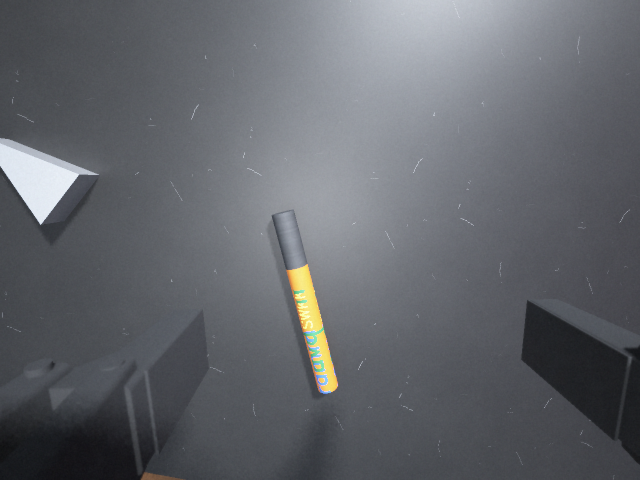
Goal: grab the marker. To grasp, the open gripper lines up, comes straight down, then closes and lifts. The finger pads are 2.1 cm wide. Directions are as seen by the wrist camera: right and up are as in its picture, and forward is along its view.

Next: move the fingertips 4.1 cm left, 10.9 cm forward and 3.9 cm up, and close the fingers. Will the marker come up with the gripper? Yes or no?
No

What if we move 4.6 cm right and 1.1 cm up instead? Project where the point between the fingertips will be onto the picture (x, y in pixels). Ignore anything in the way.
(505, 300)

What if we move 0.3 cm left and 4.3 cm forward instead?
(345, 306)

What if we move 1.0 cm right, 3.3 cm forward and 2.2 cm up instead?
(377, 259)

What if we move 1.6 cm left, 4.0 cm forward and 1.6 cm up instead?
(316, 272)

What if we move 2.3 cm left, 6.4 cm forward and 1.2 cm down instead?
(304, 321)

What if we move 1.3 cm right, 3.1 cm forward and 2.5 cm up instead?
(386, 253)

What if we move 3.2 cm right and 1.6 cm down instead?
(462, 383)

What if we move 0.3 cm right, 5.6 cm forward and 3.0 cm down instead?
(355, 360)
